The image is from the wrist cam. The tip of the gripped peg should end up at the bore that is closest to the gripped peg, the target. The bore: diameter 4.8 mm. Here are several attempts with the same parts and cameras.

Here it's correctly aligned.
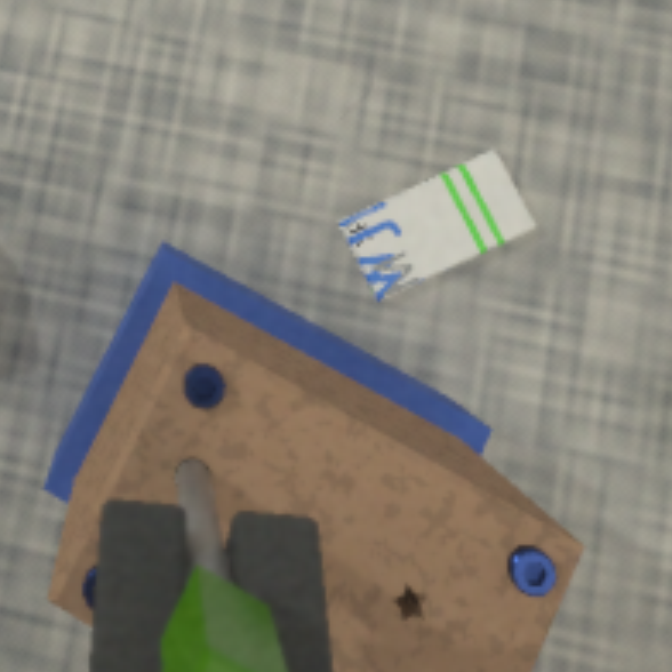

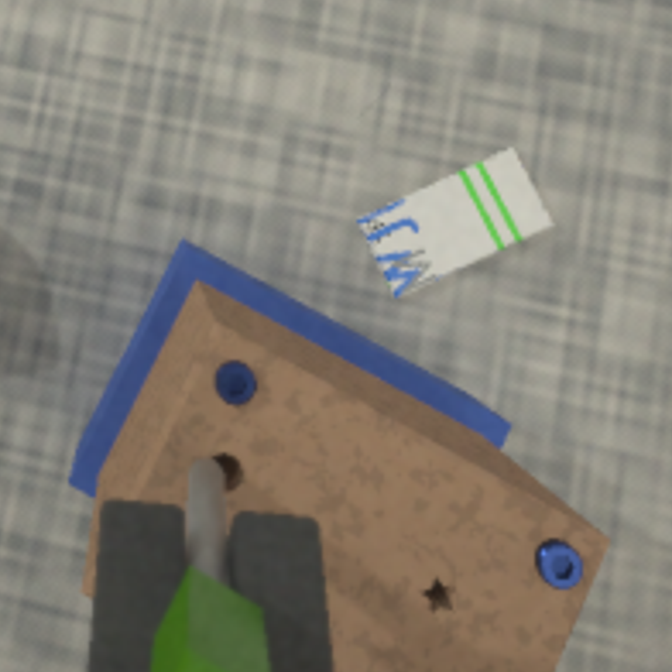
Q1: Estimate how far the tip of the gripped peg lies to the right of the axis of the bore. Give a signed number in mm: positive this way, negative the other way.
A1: -2.3
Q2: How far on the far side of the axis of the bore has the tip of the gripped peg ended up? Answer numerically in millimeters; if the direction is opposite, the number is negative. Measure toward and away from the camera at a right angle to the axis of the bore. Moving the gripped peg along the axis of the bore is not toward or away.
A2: -0.7
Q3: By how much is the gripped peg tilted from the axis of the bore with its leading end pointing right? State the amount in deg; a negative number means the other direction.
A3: +3.6
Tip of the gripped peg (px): (206, 476)

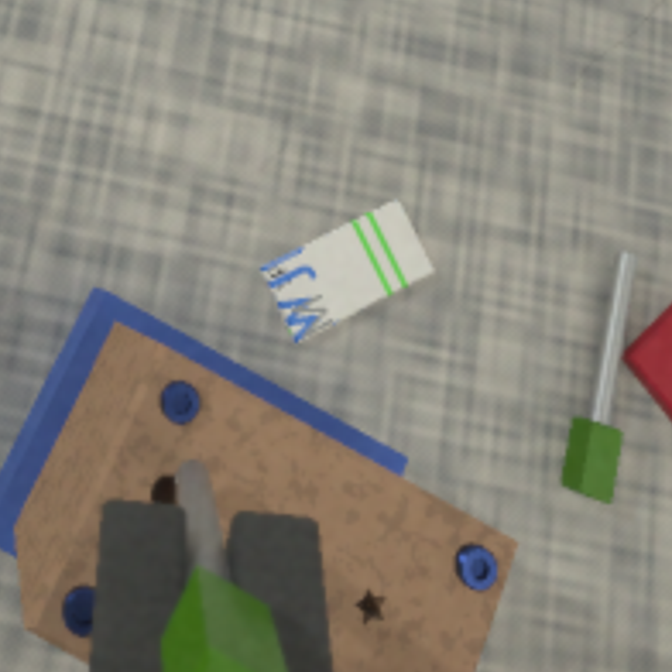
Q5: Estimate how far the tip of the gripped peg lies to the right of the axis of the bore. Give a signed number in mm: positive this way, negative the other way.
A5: +2.2
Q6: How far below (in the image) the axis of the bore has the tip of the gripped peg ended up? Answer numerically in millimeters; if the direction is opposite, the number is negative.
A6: -2.9
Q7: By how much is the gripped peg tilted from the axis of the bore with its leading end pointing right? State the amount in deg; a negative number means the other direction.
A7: +9.7
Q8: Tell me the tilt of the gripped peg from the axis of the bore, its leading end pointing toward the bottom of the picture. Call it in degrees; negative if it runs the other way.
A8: -5.5
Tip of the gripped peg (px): (192, 478)

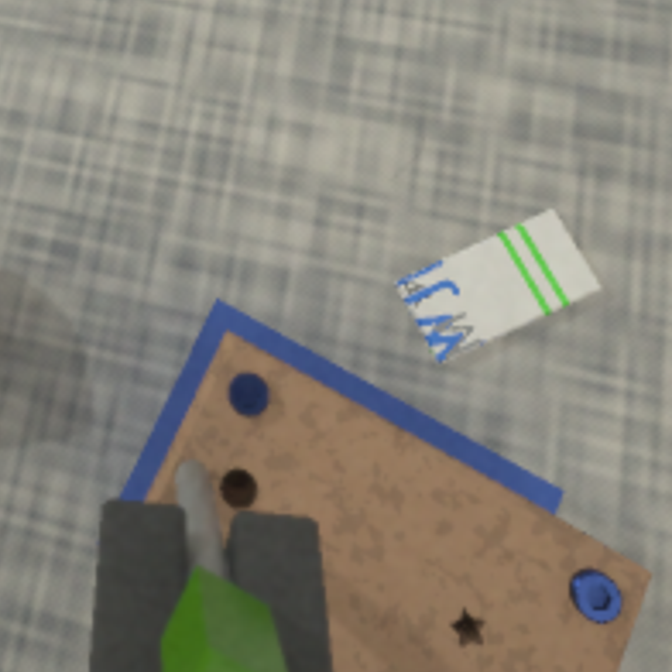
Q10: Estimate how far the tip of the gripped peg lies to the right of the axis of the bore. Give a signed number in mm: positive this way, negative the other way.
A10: -5.8
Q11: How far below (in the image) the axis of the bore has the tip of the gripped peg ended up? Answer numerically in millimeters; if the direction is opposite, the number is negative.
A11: -1.4
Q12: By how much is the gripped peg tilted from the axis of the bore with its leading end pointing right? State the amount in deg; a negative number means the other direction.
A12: -4.3
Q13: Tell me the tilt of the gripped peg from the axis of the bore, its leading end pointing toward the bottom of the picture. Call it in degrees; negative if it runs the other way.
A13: -9.0
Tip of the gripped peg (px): (192, 478)

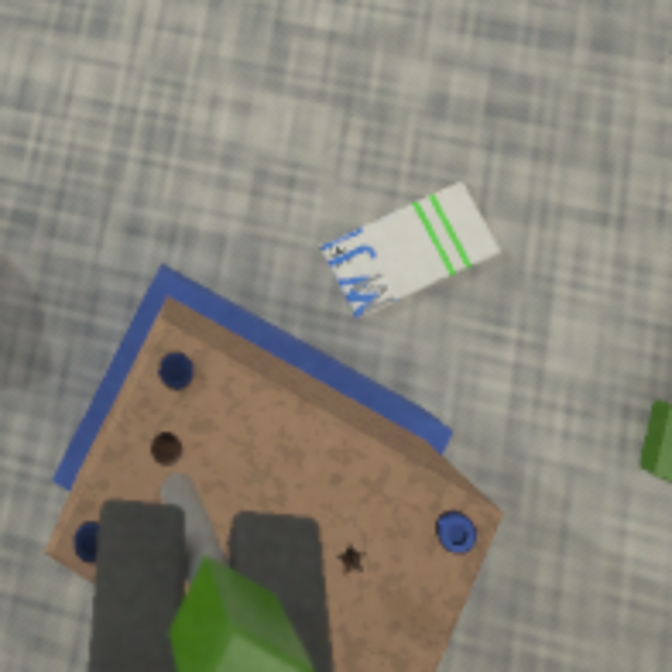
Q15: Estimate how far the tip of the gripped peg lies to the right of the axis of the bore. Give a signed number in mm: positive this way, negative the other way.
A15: +2.0
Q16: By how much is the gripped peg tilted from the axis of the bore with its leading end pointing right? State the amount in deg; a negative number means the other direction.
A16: -6.4
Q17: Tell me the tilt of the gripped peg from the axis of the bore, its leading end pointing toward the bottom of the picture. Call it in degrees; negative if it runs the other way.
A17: +0.3
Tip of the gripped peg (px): (178, 491)
